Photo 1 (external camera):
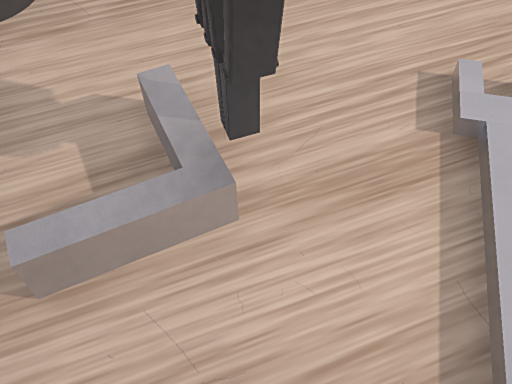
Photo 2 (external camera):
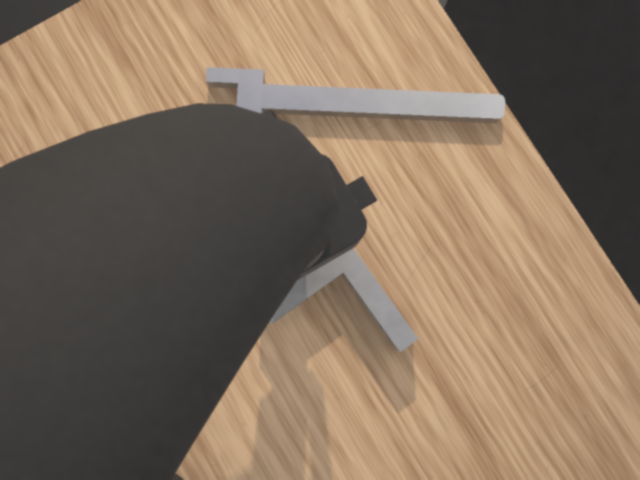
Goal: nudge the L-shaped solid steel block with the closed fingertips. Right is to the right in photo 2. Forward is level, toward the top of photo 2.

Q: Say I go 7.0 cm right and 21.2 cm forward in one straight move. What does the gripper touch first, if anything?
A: Nothing
